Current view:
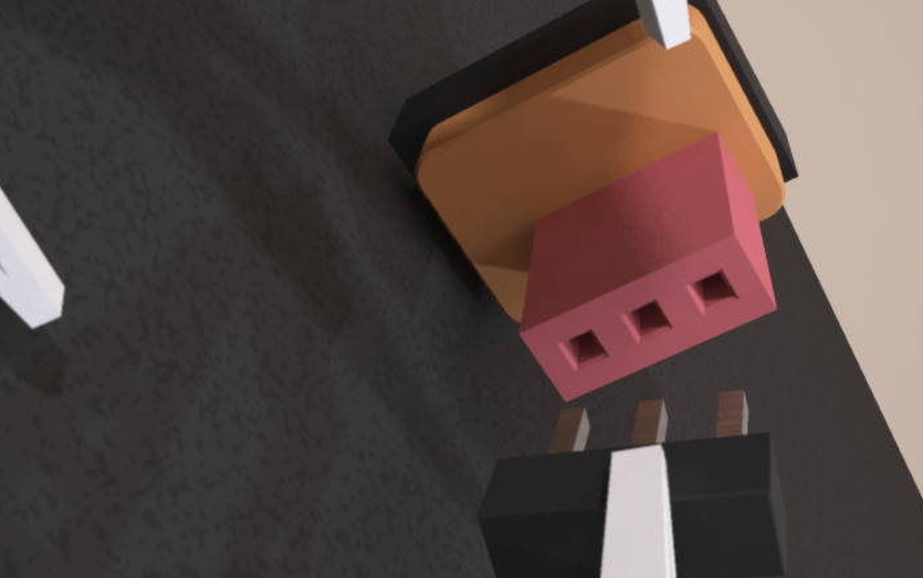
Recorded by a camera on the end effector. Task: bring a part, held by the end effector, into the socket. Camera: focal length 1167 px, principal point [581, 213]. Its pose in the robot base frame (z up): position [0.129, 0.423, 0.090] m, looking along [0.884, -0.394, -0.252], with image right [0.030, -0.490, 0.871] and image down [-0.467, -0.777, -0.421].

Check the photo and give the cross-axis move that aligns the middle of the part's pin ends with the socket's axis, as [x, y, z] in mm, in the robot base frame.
[0.0, 1.6, 0.0]
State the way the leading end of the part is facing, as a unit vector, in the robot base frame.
[0.99, -0.12, 0.07]
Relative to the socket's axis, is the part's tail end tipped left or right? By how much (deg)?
left, 6°
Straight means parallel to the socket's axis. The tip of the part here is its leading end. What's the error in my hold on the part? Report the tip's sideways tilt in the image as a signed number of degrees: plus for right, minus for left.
6°
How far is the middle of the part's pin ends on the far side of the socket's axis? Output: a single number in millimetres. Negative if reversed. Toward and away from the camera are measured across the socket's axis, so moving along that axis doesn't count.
+1.5
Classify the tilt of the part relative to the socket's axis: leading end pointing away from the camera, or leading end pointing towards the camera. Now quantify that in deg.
away, 4°
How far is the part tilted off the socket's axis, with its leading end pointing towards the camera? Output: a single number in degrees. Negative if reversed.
-4
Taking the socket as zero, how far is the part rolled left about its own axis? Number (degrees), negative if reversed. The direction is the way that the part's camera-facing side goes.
-16
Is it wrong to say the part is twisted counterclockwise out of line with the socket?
Yes
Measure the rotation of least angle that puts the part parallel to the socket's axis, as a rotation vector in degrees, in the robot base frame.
[0, 4, 6]
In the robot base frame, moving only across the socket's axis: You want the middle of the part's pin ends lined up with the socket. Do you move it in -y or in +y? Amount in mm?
+y, 1.6 mm
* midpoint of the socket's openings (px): [646, 321]
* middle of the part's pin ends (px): [653, 410]
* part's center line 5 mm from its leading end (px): [650, 429]
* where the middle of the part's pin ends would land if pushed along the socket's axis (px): [651, 329]
